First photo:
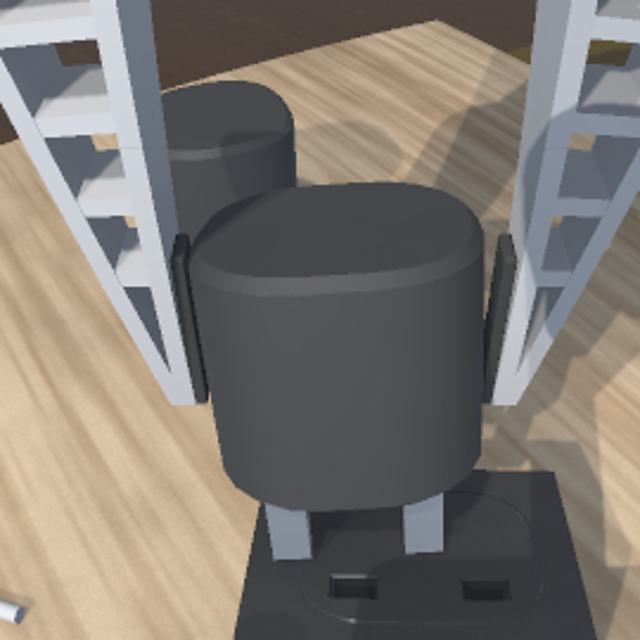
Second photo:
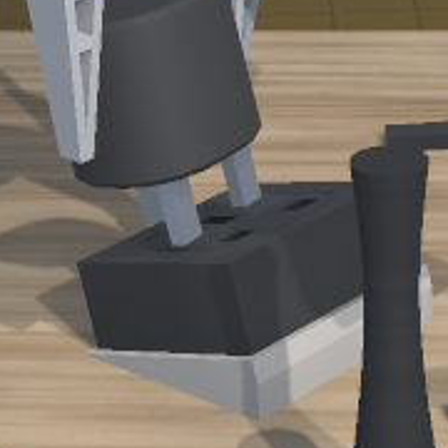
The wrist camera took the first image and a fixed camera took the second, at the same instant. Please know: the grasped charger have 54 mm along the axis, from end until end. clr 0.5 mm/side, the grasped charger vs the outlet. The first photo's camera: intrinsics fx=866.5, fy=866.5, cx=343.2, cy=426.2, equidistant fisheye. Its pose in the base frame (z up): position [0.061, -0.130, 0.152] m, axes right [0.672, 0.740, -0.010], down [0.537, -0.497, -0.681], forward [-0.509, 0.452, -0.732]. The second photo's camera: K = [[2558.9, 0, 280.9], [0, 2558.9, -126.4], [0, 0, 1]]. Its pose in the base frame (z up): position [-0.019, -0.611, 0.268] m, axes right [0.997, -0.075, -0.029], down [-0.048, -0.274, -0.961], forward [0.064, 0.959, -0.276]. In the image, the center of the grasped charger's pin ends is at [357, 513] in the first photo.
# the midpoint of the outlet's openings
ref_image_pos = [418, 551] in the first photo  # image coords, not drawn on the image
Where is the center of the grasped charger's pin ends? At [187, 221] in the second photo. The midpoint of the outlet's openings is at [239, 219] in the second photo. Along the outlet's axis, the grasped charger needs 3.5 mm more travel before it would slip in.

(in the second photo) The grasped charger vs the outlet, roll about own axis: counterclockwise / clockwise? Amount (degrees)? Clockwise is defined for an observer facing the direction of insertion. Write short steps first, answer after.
Across its tip, its midline runs from [150, 219] to [224, 222]
Matched to the outlet, that would run from [151, 219] to [223, 223]
So it's rolled about 2° counterclockwise
Answer: Counterclockwise, 2 deg

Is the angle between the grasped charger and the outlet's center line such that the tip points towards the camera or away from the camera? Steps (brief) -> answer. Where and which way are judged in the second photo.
If it were straight, the grasped charger would be seen about 77° from end-on
It's seen about 72° from end-on
Its tail end leans 77 - 72 = 5° towards the camera, so its tip points away from the camera
Answer: Away

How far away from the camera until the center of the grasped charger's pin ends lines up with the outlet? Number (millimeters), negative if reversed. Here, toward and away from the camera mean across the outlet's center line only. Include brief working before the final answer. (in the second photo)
The second photo: tip at [187, 221], outlet at [239, 219]
The first photo: tip at [357, 513], outlet at [418, 551]
Let g be the gap along the axis, d the offset away from the second photo's camera, and s the offset to the right in the second photo
s ≈ -11.9 mm
In the second photo it looks 2.6 mm out along the axis: 0.97 g + 0.23 d = 2.6
In the first photo it looks -11.3 mm across the axis (right is positive): 0.64 d + 0.77 s = -11.3
Solving: g = 3.5 mm, d = -3.3 mm
Answer: 3.3
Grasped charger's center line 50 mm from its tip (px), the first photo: [337, 250]
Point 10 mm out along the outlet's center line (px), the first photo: [421, 505]
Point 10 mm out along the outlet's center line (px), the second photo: [230, 178]
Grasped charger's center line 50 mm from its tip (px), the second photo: [133, 15]
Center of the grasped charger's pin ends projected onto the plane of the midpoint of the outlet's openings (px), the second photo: [190, 235]
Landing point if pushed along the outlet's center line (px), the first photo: [357, 529]

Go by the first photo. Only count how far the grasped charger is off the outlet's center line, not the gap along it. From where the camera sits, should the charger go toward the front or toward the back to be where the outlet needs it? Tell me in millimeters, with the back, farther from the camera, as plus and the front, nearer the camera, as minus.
-5.5 mm

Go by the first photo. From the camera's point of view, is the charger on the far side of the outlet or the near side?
The far side
